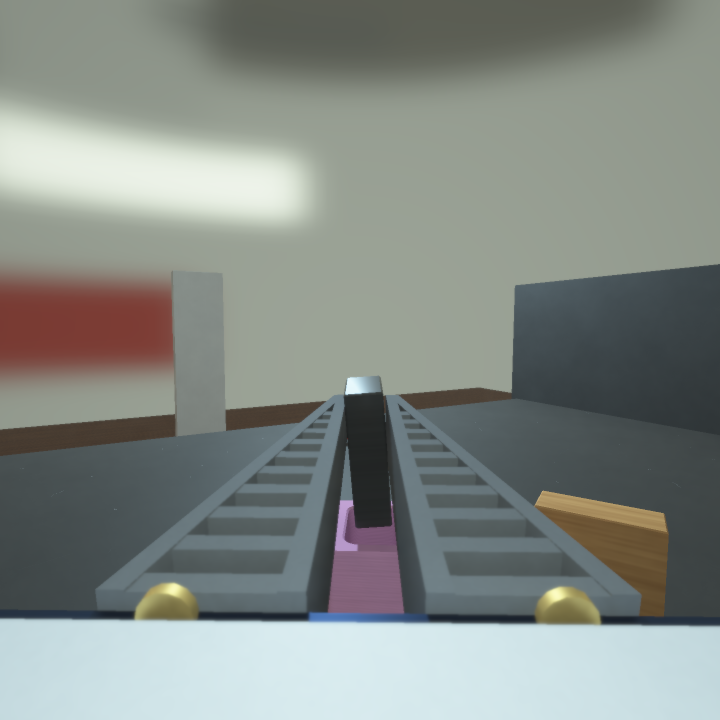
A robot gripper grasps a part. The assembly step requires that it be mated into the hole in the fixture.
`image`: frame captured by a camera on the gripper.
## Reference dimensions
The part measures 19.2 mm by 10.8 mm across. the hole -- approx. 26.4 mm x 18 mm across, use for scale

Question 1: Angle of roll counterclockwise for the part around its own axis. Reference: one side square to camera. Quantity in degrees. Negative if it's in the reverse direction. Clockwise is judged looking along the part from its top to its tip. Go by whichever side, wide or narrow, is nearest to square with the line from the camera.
-1

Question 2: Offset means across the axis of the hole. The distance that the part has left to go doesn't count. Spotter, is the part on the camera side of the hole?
Yes

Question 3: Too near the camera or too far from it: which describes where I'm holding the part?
Too near the camera.

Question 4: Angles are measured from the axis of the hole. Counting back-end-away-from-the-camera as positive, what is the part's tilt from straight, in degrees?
-8 degrees

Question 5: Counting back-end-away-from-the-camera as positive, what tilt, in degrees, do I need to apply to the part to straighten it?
8 degrees

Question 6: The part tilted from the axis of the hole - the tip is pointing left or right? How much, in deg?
4 degrees right

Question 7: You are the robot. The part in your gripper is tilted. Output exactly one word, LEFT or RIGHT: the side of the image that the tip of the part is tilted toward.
RIGHT
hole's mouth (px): [375, 523]
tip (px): [373, 510]
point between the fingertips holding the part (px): [366, 416]
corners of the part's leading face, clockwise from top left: [358, 496], [387, 494], [390, 526], [357, 528]
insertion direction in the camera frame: [0.00, 1.00, 0.08]
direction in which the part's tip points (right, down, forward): [0.08, 0.98, 0.21]
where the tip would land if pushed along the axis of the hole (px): [373, 525]
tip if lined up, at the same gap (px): [375, 507]
